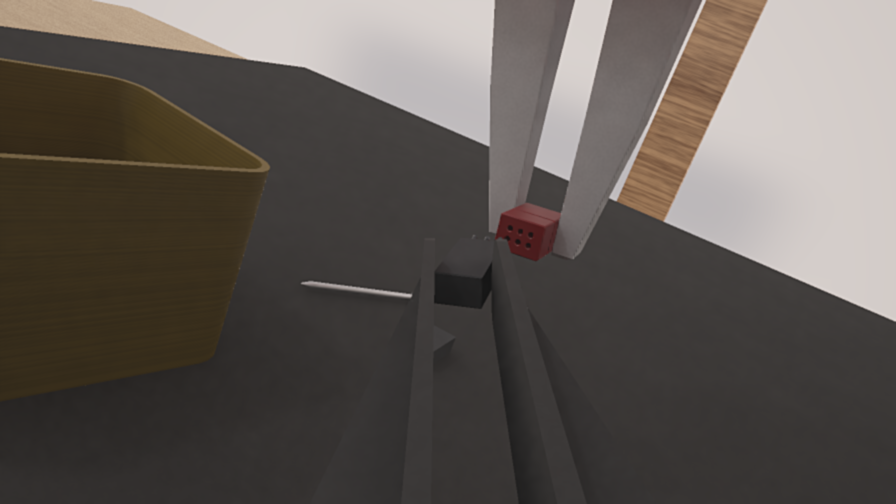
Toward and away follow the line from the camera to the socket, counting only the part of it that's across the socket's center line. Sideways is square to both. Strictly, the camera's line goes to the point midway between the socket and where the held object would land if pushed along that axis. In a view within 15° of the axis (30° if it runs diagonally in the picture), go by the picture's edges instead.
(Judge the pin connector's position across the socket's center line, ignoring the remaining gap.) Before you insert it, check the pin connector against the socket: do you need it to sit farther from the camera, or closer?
Farther

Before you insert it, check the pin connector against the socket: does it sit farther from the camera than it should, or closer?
Closer

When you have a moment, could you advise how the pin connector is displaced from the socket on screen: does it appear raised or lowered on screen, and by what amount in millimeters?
Raised, 2 mm

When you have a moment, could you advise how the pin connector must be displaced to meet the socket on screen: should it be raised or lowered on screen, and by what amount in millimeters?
Lowered, 2 mm

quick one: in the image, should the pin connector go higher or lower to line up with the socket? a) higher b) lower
b

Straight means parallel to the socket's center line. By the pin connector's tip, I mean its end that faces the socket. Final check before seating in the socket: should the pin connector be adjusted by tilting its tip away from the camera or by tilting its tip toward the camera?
It should be adjusted by tilting its tip 6° toward the camera.

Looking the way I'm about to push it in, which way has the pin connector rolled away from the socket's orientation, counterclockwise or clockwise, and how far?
Counterclockwise, 10°.

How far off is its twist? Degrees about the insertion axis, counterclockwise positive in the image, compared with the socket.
+10

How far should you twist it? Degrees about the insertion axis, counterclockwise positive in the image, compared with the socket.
-10

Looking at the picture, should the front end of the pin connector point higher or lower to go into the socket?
lower

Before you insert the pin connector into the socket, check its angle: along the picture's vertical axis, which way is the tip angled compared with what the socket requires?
Up
